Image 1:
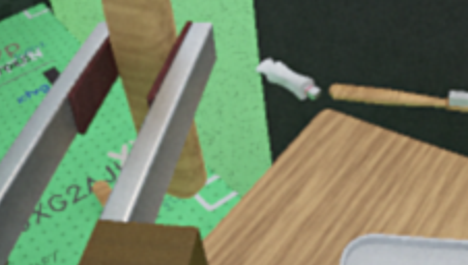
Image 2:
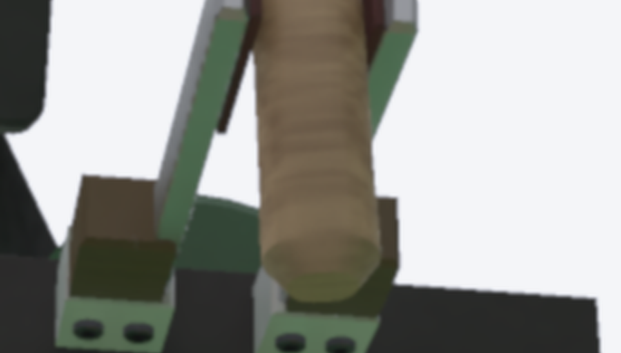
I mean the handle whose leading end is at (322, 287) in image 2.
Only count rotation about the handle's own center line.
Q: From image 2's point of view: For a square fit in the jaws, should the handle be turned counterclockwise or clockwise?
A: clockwise
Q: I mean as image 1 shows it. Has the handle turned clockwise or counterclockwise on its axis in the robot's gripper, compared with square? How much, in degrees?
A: clockwise, 13 deg
